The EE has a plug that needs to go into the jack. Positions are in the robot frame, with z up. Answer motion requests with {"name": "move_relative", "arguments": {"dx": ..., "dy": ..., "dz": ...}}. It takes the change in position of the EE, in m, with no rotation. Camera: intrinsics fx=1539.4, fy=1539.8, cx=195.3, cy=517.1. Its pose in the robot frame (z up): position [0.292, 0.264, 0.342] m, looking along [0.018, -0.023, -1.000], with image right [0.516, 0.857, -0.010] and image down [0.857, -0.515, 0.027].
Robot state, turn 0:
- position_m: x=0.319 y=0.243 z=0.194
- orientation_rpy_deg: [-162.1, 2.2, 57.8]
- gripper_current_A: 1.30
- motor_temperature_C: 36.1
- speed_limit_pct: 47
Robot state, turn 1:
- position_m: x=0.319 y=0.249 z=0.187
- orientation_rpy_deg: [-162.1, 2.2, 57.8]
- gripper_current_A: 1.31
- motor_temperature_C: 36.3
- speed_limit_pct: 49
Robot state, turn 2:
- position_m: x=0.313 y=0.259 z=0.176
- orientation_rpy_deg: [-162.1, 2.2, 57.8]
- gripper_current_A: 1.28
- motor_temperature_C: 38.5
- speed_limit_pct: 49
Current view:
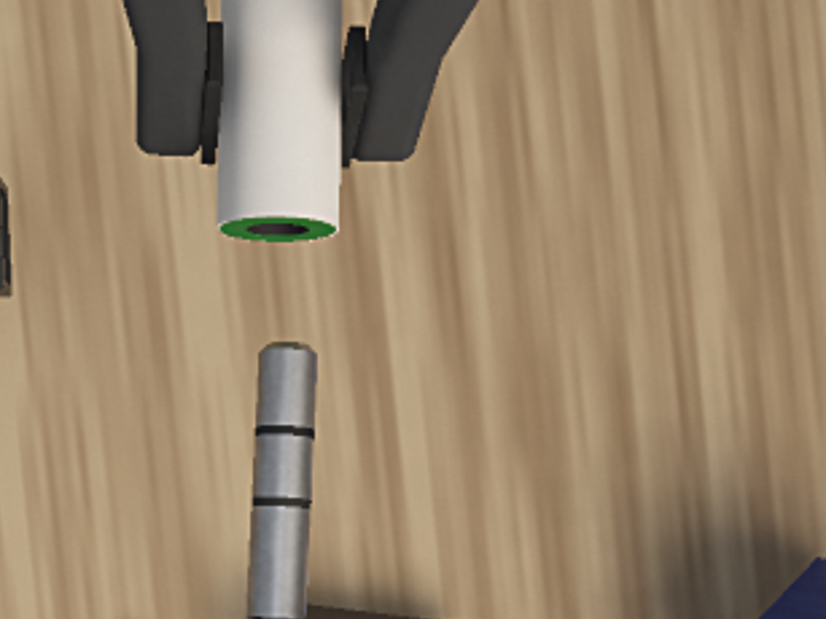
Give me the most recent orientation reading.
[-162.1, 2.2, 57.8]
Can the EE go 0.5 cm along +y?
{"name": "move_relative", "arguments": {"dx": 0.000, "dy": 0.005, "dz": 0.000}}
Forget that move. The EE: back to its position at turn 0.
{"name": "move_relative", "arguments": {"dx": 0.006, "dy": -0.016, "dz": 0.018}}
